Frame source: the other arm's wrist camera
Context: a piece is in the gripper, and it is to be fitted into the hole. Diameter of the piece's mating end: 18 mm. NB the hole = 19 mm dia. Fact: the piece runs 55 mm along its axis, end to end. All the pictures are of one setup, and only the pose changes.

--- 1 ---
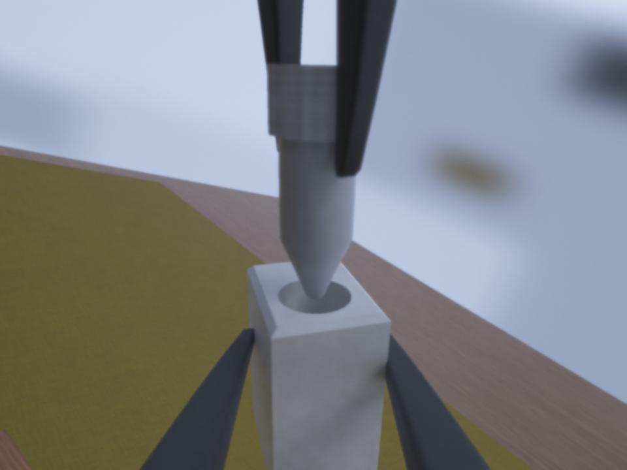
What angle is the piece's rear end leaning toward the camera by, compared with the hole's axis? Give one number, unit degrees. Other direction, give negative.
0
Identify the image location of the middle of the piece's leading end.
(314, 294)
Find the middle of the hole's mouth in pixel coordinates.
(314, 295)
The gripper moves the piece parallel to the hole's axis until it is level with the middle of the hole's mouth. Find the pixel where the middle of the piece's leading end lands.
(314, 295)

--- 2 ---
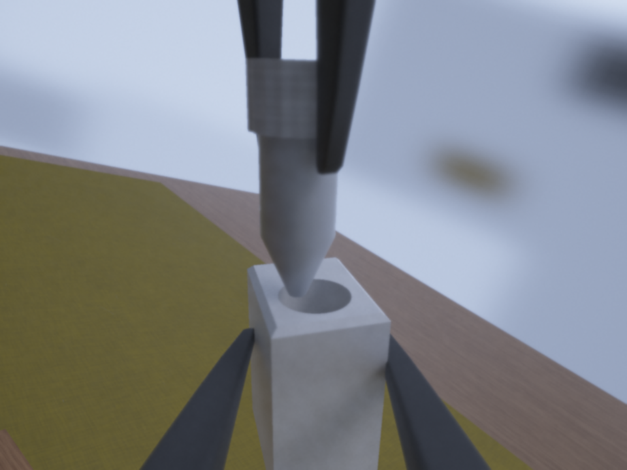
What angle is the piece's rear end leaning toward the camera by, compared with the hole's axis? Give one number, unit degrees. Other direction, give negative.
1
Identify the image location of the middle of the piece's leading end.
(297, 293)
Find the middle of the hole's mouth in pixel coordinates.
(314, 295)
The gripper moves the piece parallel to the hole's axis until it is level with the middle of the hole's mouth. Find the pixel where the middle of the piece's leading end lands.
(297, 297)

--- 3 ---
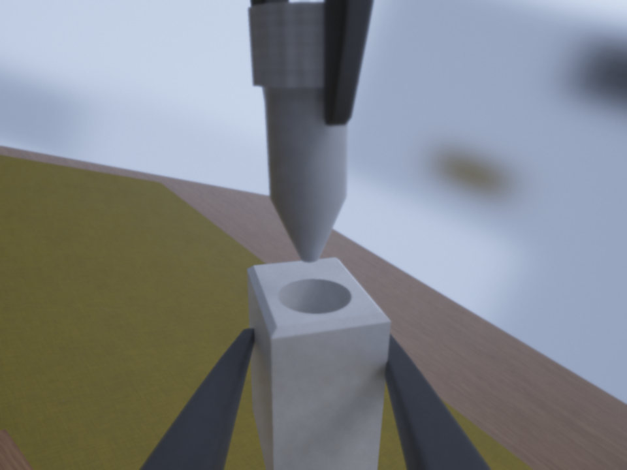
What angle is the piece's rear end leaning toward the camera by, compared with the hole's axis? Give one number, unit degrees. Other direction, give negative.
1
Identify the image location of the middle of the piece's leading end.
(309, 258)
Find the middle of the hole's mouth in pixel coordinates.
(314, 295)
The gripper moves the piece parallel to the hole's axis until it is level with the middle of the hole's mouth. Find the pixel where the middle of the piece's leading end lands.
(309, 297)

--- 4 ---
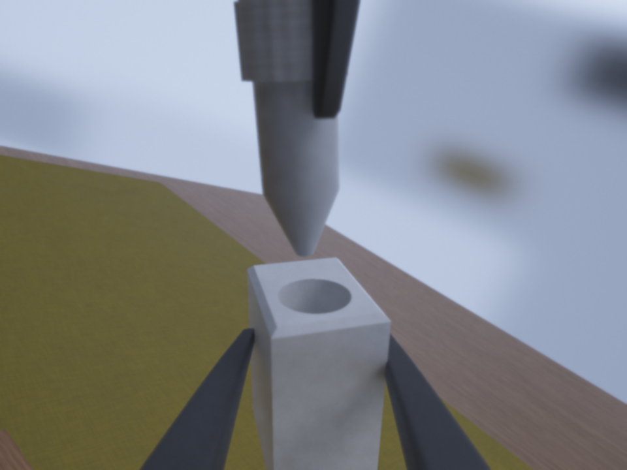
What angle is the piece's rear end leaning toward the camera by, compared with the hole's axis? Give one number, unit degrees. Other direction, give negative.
2
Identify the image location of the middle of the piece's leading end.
(304, 252)
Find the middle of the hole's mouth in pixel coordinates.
(314, 295)
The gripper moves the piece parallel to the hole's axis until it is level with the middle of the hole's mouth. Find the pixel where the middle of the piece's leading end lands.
(304, 295)
